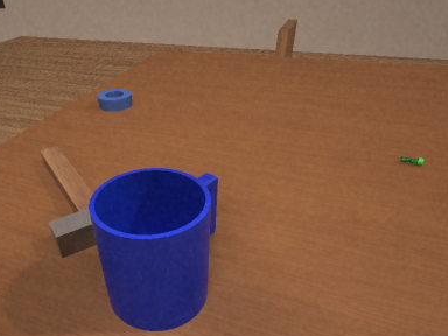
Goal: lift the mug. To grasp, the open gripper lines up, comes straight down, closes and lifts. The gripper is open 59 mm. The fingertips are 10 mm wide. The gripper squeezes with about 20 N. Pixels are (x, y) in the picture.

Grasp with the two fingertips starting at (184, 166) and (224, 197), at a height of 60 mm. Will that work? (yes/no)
no
